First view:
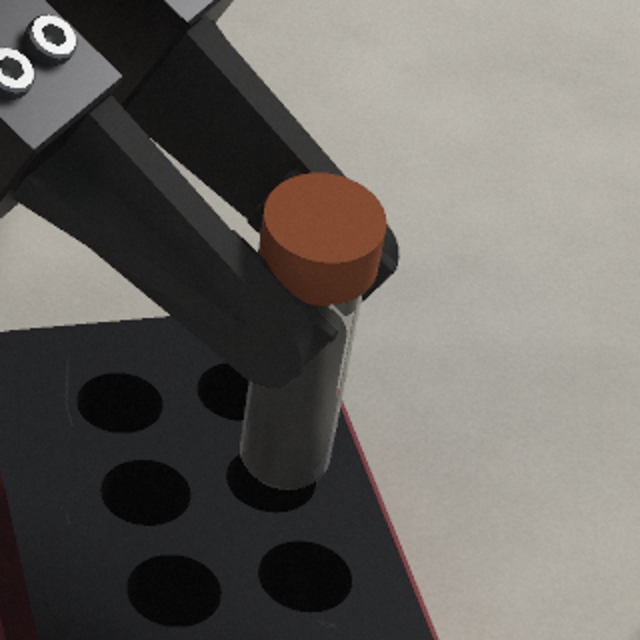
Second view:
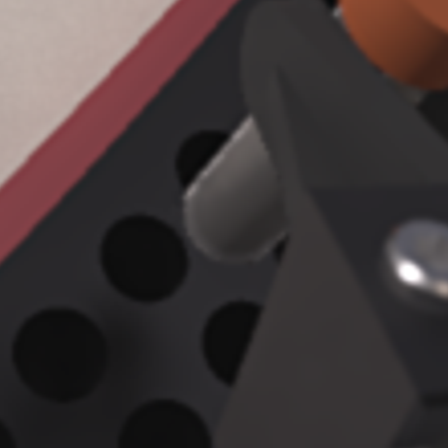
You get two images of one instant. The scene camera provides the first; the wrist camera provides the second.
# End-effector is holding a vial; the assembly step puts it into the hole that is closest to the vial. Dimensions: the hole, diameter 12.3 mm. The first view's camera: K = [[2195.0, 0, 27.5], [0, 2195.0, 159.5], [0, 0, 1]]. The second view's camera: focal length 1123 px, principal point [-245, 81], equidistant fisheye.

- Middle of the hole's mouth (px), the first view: [305, 576]
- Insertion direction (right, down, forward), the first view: [-0.03, 0.79, 0.61]
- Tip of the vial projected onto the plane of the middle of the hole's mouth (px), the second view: [166, 289]
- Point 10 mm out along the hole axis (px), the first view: [313, 523]
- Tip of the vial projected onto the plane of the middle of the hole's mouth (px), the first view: [267, 571]

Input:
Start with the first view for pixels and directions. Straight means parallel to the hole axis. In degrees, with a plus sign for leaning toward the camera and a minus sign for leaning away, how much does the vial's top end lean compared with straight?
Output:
+8°
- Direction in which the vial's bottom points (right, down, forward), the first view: [-0.02, 0.70, 0.72]
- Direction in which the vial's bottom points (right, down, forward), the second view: [-0.11, 0.56, 0.82]
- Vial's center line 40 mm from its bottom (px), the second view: [423, 2]

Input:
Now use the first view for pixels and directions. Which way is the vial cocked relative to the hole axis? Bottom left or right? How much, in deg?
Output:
Left, 1°
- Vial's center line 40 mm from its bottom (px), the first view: [321, 240]
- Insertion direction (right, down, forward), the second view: [0.01, 0.50, 0.86]
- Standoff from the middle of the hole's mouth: 2.13 cm
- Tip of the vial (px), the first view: [284, 456]
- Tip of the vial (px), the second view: [225, 223]
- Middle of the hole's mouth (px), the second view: [144, 258]
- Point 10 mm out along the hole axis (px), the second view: [168, 227]
